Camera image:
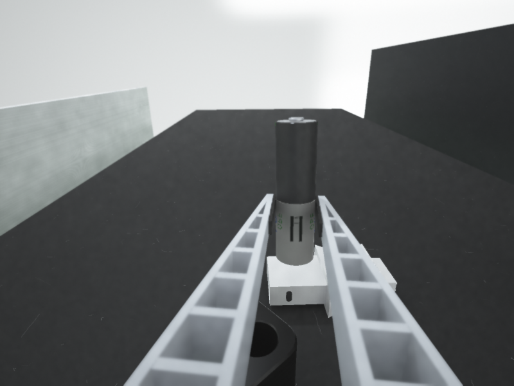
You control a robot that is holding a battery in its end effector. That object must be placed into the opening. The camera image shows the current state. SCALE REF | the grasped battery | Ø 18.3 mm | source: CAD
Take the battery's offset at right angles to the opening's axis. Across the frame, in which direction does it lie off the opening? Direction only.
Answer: right

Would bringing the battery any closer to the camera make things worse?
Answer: No

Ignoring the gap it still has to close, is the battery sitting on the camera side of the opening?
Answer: No

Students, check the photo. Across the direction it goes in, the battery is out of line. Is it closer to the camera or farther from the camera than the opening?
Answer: Farther

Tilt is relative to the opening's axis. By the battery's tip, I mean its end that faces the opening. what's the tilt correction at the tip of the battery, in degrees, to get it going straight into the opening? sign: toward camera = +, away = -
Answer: -5°
